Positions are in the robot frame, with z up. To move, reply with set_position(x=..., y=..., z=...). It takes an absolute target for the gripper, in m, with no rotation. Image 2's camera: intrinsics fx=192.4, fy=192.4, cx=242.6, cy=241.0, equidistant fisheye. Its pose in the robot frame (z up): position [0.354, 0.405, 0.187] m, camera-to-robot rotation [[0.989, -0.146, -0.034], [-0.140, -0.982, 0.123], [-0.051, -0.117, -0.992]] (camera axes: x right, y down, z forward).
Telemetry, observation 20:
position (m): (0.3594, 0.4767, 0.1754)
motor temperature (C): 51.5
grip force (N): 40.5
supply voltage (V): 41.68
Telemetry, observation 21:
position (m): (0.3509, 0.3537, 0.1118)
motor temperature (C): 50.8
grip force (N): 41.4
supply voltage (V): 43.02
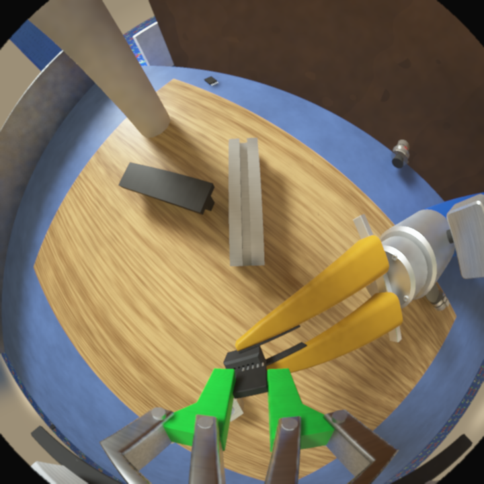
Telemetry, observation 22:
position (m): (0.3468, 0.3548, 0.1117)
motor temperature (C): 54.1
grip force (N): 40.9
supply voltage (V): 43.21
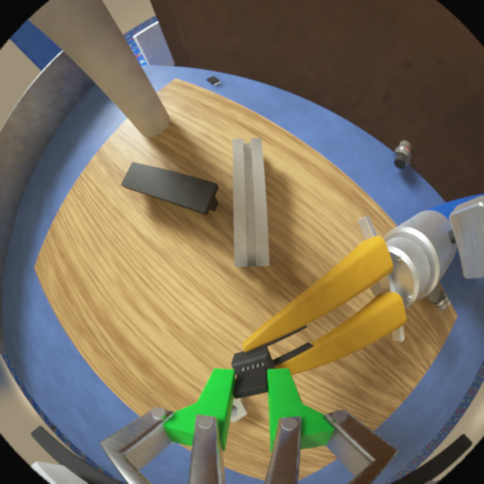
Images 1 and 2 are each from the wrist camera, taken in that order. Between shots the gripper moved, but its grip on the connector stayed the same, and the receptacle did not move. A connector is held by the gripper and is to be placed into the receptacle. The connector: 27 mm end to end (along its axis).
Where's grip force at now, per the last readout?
40.9 N
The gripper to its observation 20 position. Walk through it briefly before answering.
Now at (0.3468, 0.3548, 0.1117)
Move by (0.0126, 0.1219, 0.0637)
x: 0.3468 + 0.0126 = 0.3594
y: 0.3548 + 0.1219 = 0.4767
z: 0.1117 + 0.0637 = 0.1754
So: set_position(x=0.3594, y=0.4767, z=0.1754)
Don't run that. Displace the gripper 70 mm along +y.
set_position(x=0.3468, y=0.4248, z=0.1117)
